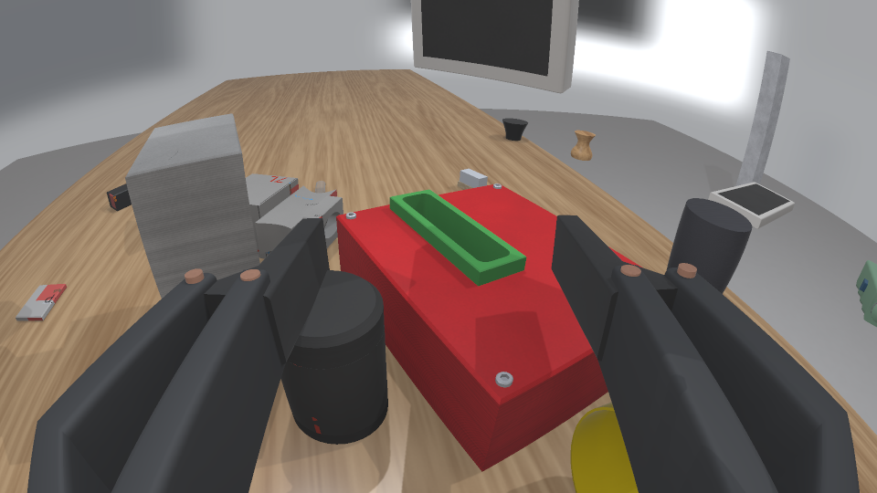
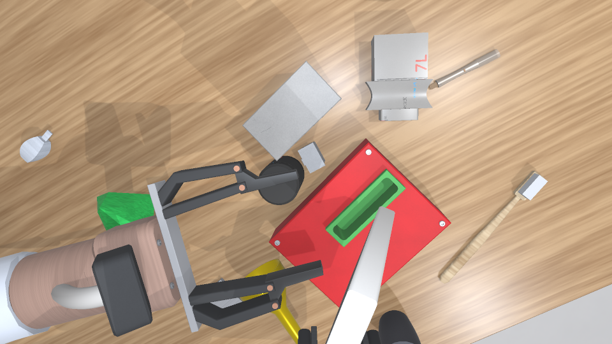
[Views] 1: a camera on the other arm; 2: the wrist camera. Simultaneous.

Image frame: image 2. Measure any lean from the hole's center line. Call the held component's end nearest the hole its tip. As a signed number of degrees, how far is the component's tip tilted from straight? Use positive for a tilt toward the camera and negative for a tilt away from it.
-4°
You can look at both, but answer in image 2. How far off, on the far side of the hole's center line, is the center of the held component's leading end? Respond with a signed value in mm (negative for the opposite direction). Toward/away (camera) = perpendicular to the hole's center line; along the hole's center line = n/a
9.9
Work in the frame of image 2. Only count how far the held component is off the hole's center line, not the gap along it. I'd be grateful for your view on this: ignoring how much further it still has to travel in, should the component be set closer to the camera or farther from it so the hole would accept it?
closer
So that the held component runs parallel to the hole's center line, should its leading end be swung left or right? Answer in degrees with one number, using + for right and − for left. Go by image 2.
-9
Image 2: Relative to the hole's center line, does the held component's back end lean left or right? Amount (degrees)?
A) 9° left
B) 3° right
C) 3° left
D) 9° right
A
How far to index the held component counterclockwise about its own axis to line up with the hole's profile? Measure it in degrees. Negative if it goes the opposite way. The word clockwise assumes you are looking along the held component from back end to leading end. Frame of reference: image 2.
-24
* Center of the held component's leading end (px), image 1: (487, 74)
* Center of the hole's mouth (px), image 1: (450, 222)
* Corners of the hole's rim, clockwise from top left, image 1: (399, 197), (427, 192), (513, 254), (482, 264)
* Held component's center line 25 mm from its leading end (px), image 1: (489, 6)
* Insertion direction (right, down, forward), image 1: [-0.05, 0.86, 0.50]
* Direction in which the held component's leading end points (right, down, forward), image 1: [0.02, 0.77, 0.63]
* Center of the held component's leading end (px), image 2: (371, 248)
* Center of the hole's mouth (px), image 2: (364, 209)
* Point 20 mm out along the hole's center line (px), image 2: (366, 216)
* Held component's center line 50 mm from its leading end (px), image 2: (361, 278)
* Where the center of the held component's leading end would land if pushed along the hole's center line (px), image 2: (365, 221)
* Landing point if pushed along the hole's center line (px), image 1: (474, 225)
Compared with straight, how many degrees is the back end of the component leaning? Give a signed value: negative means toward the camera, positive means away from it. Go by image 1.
-10°
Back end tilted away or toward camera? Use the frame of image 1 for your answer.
toward
